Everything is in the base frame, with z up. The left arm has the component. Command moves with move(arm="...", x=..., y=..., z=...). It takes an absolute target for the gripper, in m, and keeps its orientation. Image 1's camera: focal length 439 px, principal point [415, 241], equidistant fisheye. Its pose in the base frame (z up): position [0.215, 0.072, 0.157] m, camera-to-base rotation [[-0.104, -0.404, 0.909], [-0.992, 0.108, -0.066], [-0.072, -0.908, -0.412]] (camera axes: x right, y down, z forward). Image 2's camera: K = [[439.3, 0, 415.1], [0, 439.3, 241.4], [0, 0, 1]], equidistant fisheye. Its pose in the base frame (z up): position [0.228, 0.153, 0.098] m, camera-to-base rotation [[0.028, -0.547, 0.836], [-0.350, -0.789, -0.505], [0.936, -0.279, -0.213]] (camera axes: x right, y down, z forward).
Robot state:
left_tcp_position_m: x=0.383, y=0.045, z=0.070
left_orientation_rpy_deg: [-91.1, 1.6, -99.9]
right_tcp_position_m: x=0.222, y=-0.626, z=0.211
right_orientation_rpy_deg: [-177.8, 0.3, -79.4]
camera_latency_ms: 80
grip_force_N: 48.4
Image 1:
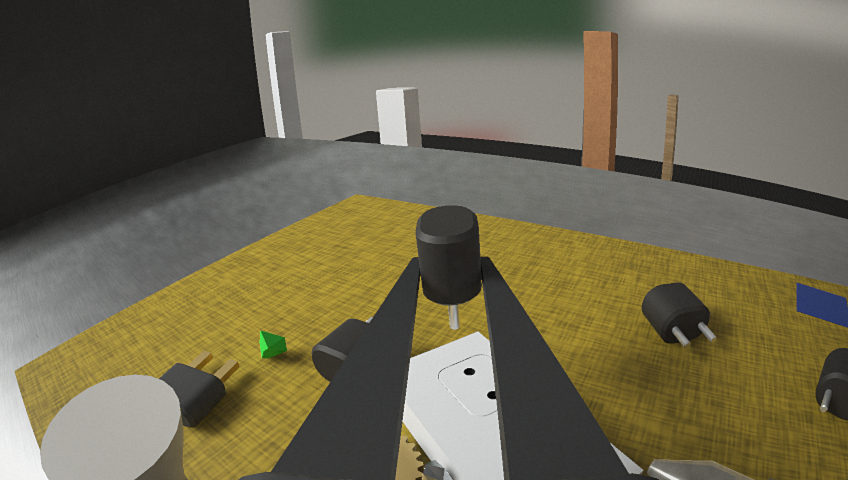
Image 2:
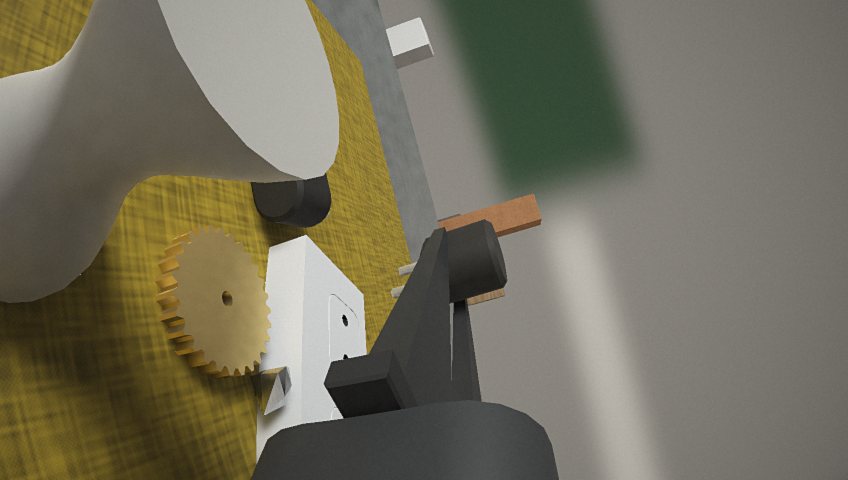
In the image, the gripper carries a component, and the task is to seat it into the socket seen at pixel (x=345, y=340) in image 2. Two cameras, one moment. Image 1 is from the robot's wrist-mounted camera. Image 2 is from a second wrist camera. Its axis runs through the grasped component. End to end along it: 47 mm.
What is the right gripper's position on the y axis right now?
-0.626
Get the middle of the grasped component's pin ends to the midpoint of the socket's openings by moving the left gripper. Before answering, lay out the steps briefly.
Now at x=0.383, y=0.045, z=0.070
Move by x=-0.020, y=-0.008, z=-0.025
x: 0.383 - 0.020 = 0.363
y: 0.045 - 0.008 = 0.037
z: 0.070 - 0.025 = 0.045
=> move(arm="left", x=0.363, y=0.037, z=0.045)
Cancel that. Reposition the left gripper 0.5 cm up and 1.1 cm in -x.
move(arm="left", x=0.372, y=0.045, z=0.075)
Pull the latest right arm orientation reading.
[-177.8, 0.3, -79.4]
